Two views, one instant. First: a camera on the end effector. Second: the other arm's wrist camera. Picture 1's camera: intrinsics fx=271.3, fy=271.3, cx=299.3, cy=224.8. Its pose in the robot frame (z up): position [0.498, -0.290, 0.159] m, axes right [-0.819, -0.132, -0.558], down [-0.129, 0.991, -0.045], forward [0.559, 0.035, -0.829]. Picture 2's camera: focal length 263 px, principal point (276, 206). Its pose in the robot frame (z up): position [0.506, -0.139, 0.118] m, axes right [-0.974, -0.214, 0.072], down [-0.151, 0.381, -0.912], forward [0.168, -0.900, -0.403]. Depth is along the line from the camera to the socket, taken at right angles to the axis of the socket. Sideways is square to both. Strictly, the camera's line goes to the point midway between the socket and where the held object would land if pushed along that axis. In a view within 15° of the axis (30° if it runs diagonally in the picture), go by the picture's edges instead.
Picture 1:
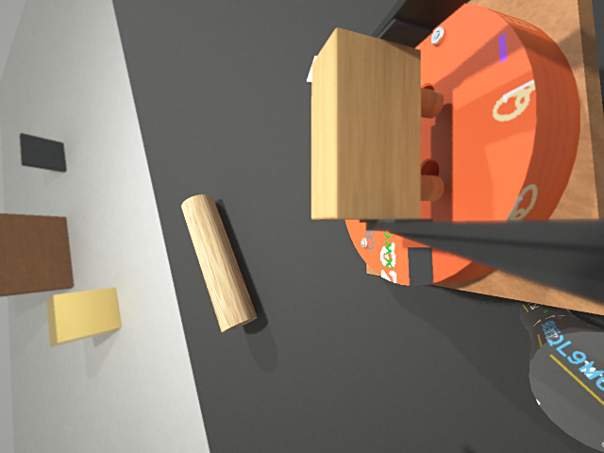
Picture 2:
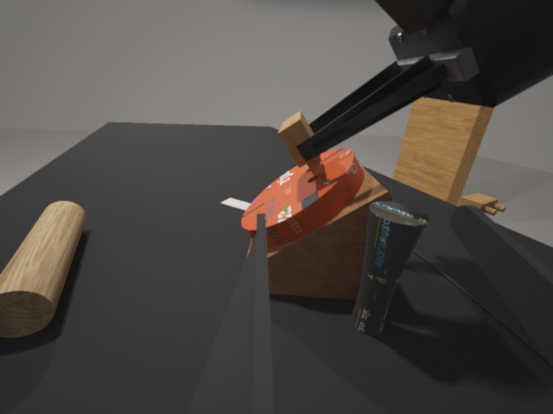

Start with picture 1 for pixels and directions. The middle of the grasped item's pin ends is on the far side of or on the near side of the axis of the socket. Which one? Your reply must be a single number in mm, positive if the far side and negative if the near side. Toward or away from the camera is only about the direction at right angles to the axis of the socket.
-9

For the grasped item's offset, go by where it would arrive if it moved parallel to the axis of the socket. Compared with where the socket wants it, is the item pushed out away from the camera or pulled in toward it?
Pulled in

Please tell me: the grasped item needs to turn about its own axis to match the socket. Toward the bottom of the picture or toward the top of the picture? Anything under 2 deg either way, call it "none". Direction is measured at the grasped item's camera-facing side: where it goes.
up

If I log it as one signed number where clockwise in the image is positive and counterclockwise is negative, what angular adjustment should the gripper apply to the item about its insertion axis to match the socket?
-4.1°

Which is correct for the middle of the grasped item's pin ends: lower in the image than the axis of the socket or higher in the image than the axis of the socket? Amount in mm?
3 mm lower

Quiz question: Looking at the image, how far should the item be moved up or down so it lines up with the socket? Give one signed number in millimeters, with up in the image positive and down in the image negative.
+3 mm
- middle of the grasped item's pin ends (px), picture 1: (435, 147)
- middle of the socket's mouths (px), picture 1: (425, 135)
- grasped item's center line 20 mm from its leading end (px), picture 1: (376, 139)
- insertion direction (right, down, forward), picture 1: [0.95, 0.00, 0.31]
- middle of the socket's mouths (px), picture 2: (311, 173)
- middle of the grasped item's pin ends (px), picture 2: (318, 167)
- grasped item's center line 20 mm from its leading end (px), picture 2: (303, 142)
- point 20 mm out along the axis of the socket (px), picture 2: (296, 150)
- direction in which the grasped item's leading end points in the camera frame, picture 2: [0.54, 0.78, 0.32]
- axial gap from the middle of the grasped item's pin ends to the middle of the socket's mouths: 3 mm
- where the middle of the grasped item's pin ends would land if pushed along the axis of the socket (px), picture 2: (320, 171)
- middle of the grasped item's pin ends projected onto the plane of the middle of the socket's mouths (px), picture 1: (443, 148)
